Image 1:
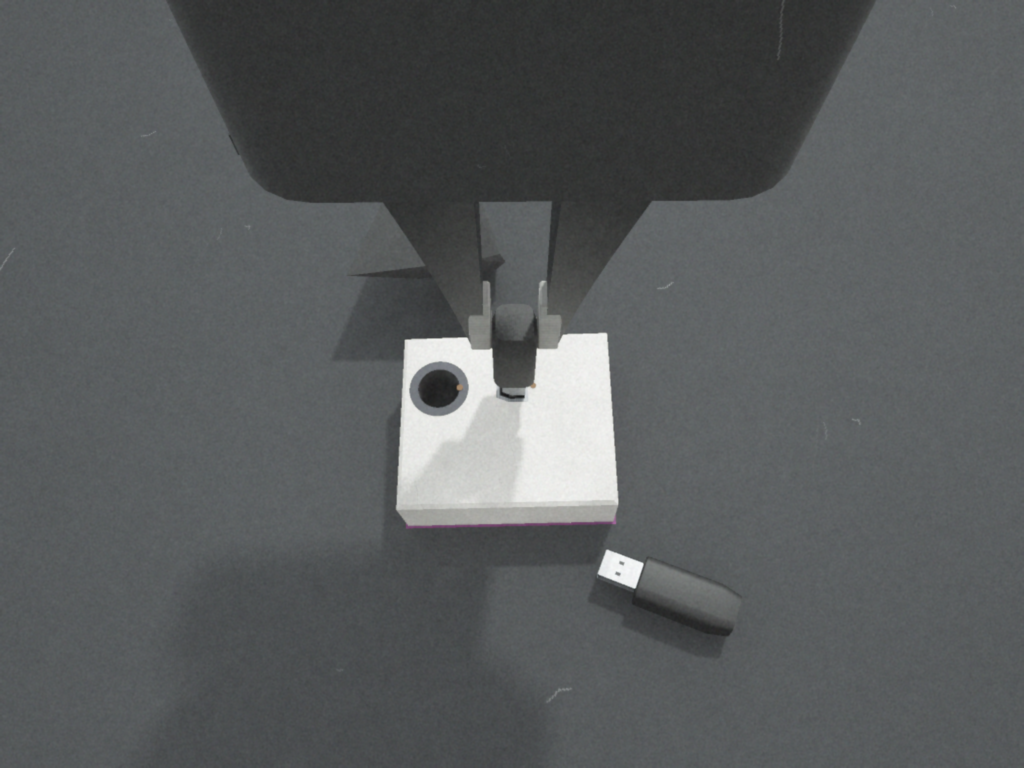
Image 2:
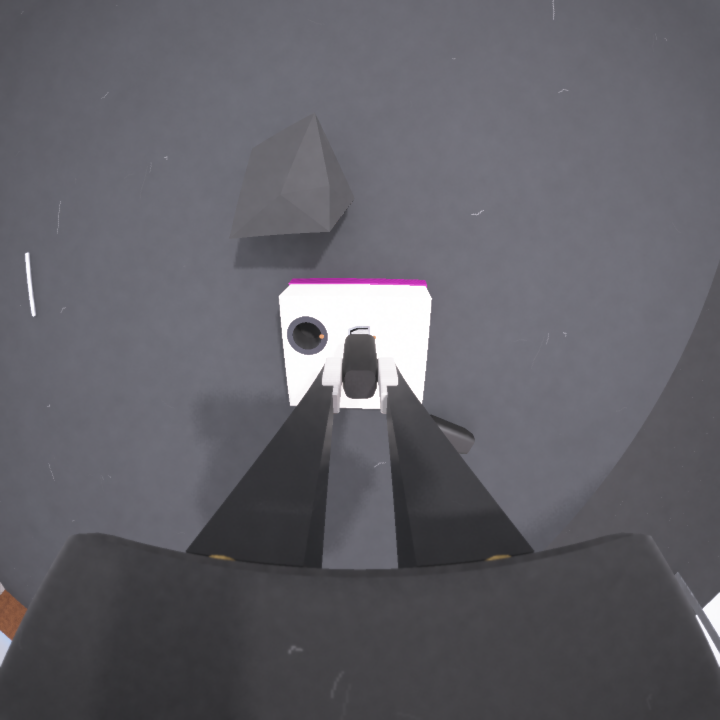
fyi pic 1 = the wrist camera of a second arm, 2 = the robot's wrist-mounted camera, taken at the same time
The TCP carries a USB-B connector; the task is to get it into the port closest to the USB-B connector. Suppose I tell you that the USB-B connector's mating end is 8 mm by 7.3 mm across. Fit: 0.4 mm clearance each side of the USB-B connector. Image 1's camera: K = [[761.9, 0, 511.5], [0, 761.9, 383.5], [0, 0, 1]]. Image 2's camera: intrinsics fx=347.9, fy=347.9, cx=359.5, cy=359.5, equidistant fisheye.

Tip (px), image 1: (513, 383)
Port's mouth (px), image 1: (512, 386)
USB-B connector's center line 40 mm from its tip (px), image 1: (514, 324)
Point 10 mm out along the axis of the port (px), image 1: (510, 373)
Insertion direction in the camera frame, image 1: [0.05, 0.40, 0.92]
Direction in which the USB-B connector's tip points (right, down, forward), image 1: [0.00, 0.40, 0.92]
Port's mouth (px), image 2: (358, 336)
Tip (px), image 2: (360, 337)
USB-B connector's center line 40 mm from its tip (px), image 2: (360, 383)
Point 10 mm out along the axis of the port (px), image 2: (357, 346)
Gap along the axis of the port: 1.4 mm
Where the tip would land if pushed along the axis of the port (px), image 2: (360, 336)
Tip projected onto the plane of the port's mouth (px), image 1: (513, 385)

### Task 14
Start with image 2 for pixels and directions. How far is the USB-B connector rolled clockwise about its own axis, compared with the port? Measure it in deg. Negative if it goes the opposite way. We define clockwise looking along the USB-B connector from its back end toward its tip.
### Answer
0.0

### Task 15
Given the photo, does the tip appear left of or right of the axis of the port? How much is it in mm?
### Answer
Right, 0.6 mm

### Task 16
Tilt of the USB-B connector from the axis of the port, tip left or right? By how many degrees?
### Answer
Left, 3.1 deg

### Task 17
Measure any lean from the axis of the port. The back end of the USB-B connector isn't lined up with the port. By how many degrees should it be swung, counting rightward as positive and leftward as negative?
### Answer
-3.1°
